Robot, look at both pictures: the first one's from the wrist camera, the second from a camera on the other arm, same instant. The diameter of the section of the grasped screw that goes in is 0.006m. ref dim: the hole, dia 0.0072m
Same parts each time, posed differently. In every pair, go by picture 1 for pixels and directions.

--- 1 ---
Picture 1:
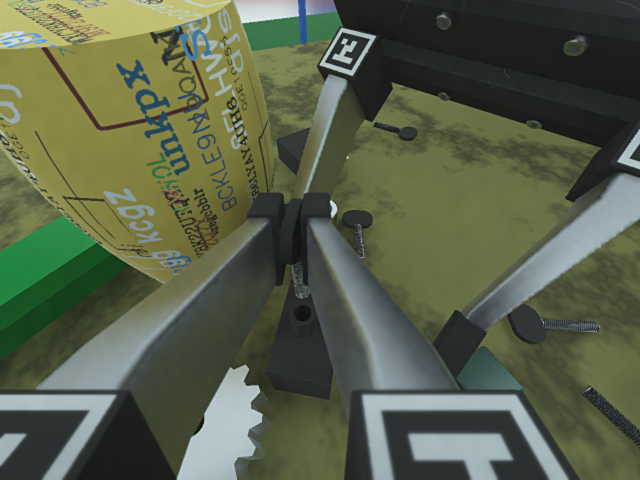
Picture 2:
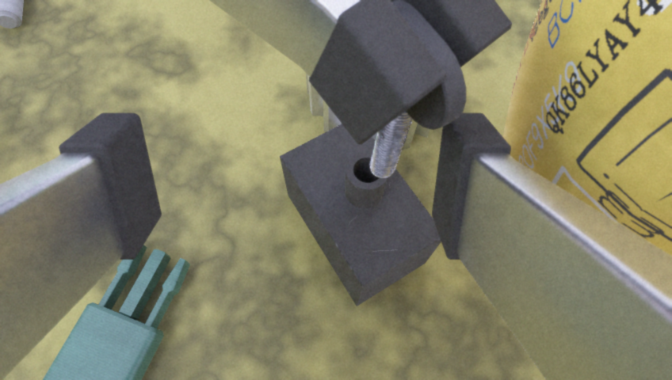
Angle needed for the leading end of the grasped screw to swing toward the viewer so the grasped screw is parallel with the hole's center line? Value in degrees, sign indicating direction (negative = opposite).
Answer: -1
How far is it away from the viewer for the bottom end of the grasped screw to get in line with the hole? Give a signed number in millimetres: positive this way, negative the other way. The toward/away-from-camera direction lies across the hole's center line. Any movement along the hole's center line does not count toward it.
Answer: -4
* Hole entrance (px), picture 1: (302,312)

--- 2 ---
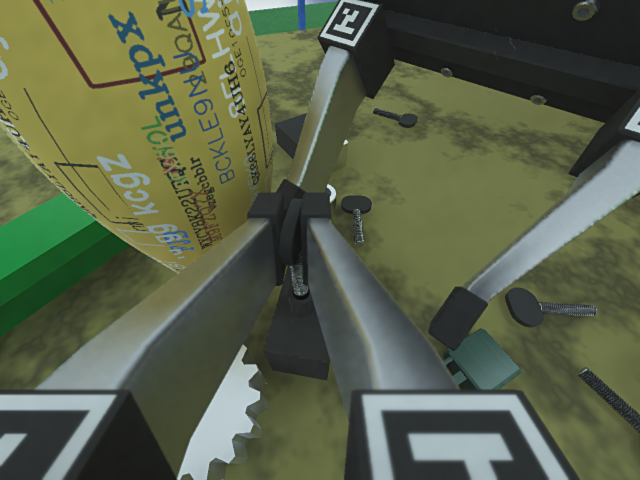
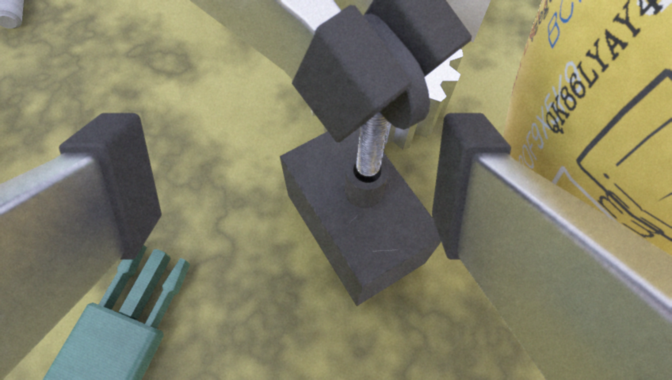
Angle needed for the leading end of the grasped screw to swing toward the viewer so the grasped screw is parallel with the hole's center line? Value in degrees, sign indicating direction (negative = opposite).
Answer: 0
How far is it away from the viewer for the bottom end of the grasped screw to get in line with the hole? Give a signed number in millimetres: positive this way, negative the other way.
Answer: 0
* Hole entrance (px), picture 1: (301,292)

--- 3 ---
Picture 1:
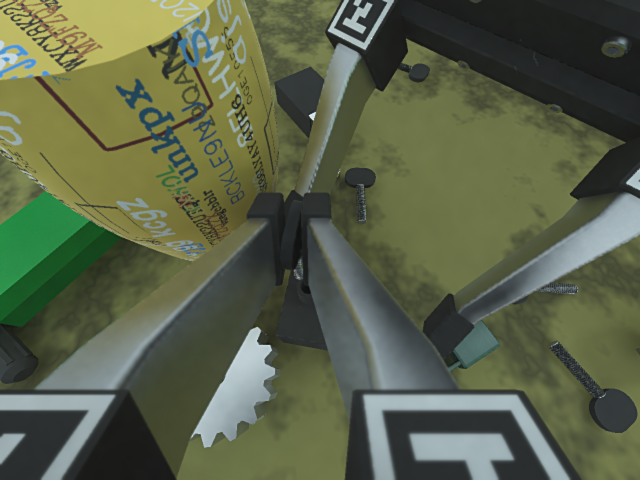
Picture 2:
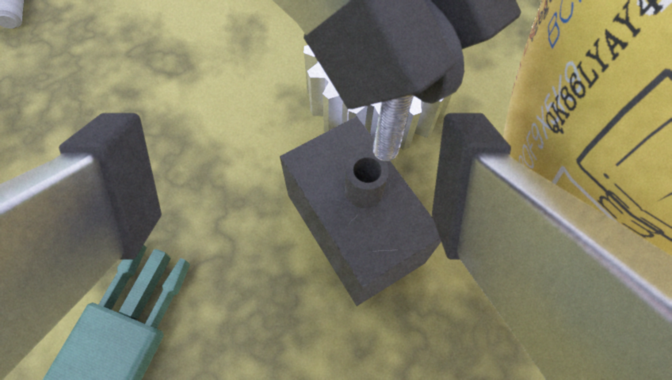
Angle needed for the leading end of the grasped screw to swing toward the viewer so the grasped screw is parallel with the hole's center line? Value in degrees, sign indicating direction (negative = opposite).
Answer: 0
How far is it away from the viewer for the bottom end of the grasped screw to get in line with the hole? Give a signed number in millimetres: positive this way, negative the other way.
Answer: -3
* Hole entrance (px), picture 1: (308,285)

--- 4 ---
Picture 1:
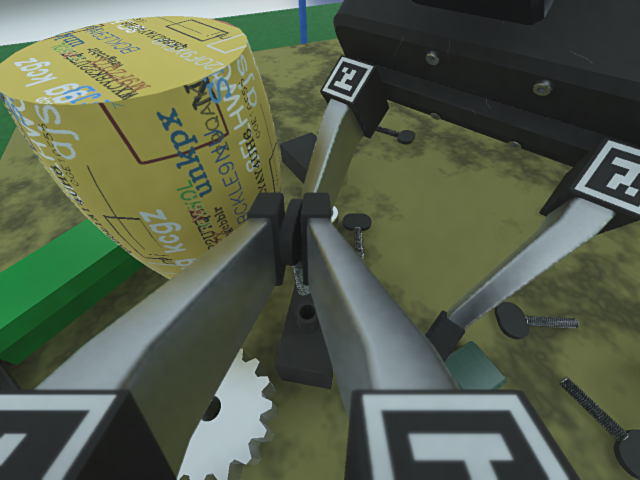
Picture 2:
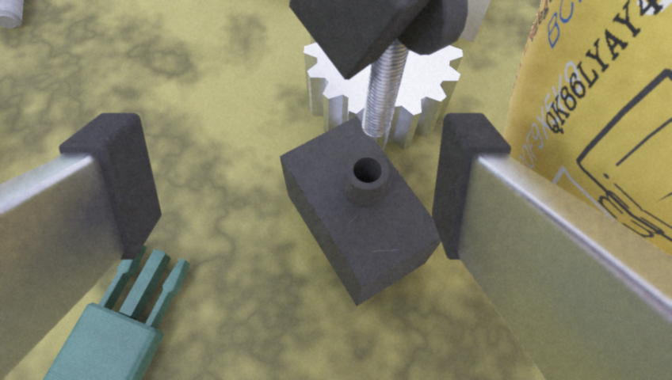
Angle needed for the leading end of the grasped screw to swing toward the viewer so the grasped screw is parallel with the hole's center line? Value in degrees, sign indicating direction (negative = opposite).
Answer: 0
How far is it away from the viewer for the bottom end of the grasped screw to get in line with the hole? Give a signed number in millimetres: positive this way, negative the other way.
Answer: 0
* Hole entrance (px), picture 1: (307,312)
